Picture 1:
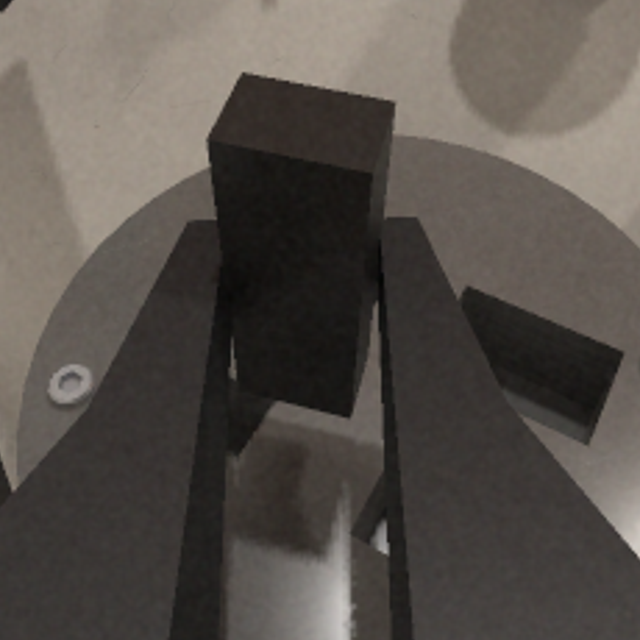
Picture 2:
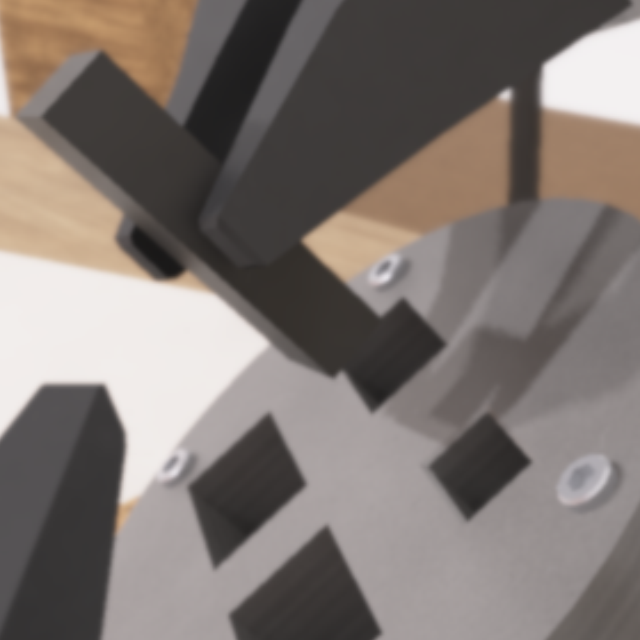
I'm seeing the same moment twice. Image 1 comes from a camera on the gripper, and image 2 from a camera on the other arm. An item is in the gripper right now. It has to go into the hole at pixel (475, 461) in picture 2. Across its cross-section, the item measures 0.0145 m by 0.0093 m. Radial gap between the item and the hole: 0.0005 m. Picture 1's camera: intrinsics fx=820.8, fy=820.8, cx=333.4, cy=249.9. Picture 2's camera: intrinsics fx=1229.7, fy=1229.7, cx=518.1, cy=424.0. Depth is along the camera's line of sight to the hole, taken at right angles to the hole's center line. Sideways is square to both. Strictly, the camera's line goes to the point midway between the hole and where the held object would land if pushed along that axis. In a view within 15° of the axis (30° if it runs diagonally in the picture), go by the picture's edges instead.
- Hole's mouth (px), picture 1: [212, 403]
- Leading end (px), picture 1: [304, 373]
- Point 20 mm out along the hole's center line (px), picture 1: [192, 331]
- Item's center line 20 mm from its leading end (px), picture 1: [304, 278]
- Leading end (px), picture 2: [334, 340]
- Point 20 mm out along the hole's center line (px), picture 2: [370, 354]
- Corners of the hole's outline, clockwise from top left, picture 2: [424, 463], [484, 407], [530, 459], [465, 520]
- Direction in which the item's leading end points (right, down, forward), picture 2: [0.61, 0.59, 0.53]
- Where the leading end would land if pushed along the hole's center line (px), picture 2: [421, 427]
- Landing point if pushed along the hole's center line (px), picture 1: [308, 432]

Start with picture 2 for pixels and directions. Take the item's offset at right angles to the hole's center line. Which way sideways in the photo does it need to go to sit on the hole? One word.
right

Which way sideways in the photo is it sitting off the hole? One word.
left

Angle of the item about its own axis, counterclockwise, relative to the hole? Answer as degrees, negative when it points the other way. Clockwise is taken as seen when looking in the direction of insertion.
+14

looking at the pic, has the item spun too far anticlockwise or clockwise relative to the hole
anticlockwise

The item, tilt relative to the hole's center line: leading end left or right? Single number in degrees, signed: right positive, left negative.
+2

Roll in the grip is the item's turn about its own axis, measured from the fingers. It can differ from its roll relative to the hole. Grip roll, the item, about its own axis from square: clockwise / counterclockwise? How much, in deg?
15° clockwise

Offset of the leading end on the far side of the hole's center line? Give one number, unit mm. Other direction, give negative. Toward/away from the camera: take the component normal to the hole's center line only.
+15.1

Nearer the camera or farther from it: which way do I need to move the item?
Nearer the camera.
